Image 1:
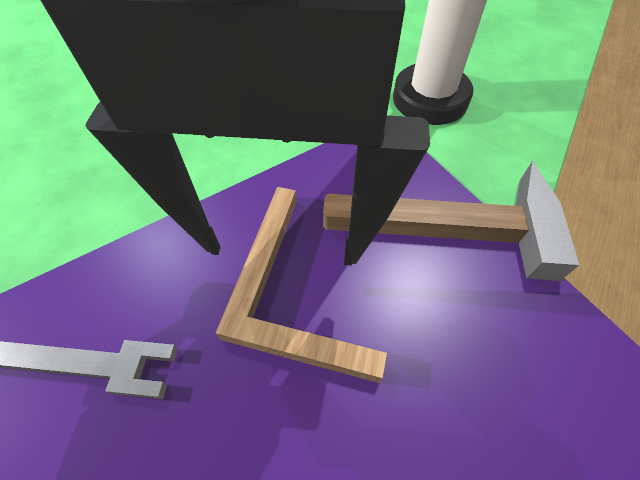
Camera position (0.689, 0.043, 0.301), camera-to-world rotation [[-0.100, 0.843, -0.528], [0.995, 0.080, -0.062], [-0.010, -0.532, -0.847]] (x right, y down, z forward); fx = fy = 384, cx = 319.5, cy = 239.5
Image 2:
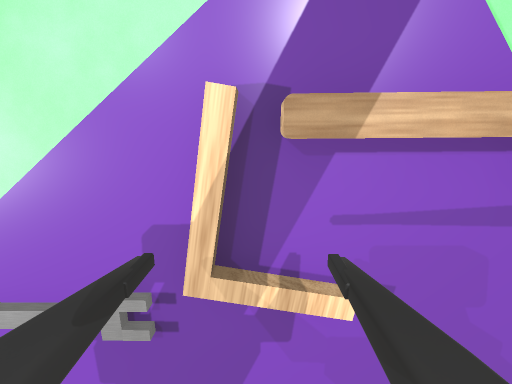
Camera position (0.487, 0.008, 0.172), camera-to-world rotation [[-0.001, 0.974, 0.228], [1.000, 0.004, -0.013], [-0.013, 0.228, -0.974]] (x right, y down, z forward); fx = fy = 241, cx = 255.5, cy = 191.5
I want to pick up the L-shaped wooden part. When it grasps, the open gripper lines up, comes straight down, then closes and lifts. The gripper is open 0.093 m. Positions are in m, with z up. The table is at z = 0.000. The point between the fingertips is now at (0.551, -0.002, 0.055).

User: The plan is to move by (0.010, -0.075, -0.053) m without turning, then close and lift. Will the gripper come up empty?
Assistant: Yes.
